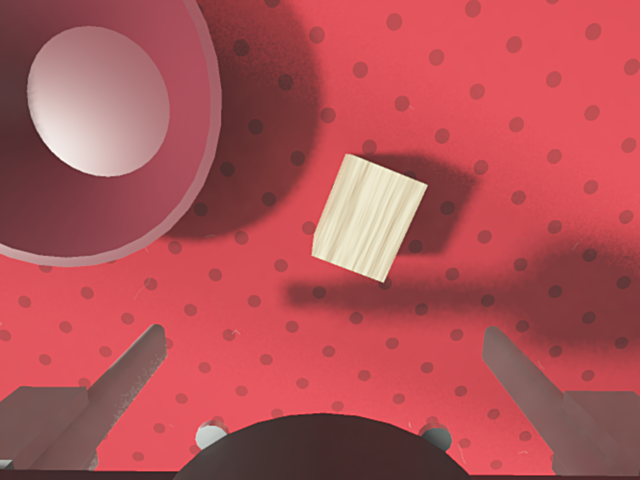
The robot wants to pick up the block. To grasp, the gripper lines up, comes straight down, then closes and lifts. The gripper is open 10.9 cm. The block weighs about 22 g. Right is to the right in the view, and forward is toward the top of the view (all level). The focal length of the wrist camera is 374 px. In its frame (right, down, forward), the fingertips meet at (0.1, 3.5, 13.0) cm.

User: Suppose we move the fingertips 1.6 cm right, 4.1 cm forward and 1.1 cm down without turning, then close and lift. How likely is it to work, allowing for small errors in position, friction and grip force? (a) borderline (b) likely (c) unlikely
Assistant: a

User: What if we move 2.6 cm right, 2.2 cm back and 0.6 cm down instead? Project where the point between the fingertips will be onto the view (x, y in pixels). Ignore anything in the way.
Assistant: (393, 387)

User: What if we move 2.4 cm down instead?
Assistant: (323, 312)

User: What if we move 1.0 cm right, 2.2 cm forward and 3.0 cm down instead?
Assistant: (348, 258)

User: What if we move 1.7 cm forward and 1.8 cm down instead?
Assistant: (324, 277)

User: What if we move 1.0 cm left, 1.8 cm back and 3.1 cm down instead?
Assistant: (301, 344)

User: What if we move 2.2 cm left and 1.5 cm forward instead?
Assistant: (260, 299)
